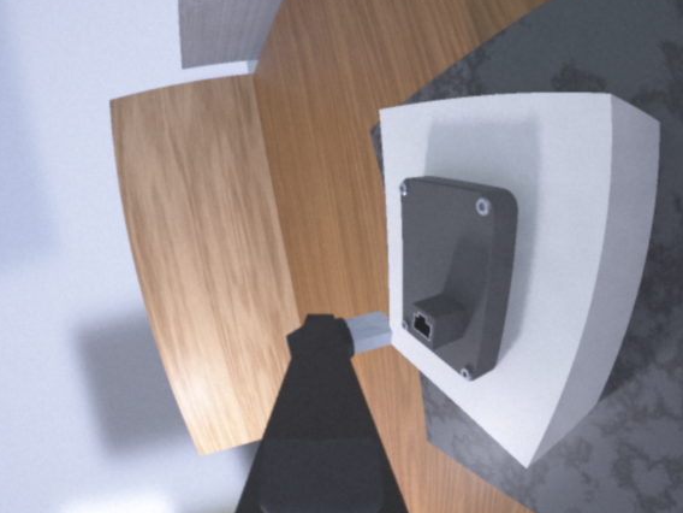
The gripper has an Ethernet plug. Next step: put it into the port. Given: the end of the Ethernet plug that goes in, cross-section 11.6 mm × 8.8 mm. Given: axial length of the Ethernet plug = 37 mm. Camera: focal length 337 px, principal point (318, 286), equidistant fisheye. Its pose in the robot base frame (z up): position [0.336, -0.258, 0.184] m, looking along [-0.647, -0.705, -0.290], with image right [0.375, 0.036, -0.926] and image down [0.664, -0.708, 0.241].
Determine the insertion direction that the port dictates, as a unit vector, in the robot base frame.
[0.00, 0.00, -1.00]
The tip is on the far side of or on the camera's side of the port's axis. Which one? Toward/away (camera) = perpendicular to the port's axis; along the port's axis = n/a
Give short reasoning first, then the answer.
Tip at (385, 327), port at (421, 326)
Gap along the axis ≈ 22.9 mm
Pushed straight in, it lands at (433, 310)
Its miss has a component of 16.6 px towards the camera
Scale that way ≈ 1.29 px/mm
Offset = 16.6 / 1.29 = 12.9 mm
Answer: camera's side
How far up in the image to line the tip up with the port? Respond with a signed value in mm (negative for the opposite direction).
-4.8
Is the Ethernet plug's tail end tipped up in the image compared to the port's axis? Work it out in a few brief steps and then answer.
Tip at (385, 327)
30 mm back along its center line: (307, 346)
If it were straight, that would be at (310, 351)
The difference has a component of 5.8 px up in the image
At about 2.86 px/mm, that's 5.8 / 2.86 = 2.0 mm
Its tail end leans asin(2.0 / 30) = 4° that way, so its tip points down in the image
Answer: yes
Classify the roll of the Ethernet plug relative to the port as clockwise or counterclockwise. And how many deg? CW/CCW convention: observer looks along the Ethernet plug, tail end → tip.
clockwise, 13°
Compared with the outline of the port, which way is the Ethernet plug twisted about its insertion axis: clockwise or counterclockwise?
It's twisted clockwise.
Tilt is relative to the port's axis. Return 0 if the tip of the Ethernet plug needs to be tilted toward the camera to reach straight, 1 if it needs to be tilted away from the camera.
1
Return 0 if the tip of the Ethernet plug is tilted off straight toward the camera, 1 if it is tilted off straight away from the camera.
0
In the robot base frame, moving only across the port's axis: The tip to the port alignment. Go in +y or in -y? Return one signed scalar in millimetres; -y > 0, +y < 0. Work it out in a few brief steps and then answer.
Move down in the image ≈ 4.8 mm, along [0.86, -0.51, 0.00]
Move away from the camera ≈ 12.8 mm, along [-0.51, -0.86, 0.00]
y: 4.8 × -0.51 + 12.8 × -0.86 = -13.5 mm
Answer: +13.5
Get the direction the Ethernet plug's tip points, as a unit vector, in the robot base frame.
[0.11, 0.06, -0.99]
